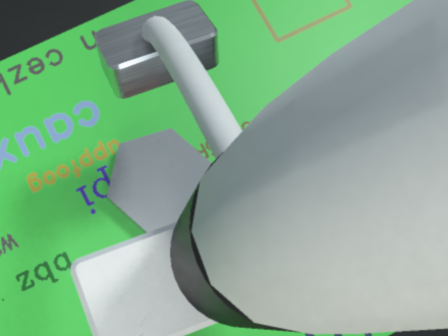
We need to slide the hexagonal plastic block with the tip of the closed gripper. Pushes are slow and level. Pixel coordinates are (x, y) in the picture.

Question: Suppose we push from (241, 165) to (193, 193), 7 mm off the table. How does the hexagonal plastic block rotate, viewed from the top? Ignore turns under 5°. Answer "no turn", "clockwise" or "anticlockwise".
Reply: clockwise
